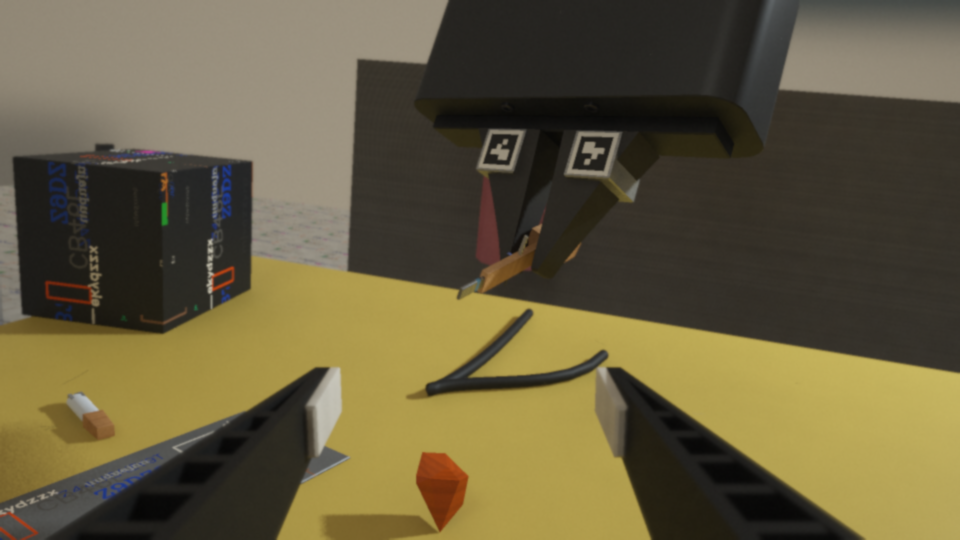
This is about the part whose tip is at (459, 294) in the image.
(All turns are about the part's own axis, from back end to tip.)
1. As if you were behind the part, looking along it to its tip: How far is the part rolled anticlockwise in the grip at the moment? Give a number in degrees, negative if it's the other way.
28

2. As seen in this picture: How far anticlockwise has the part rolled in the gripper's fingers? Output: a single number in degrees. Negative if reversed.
-28

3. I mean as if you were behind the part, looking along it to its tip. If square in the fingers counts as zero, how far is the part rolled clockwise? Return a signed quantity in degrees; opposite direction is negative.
-28

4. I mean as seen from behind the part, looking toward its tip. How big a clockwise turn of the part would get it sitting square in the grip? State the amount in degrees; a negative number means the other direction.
28

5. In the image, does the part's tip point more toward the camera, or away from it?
toward
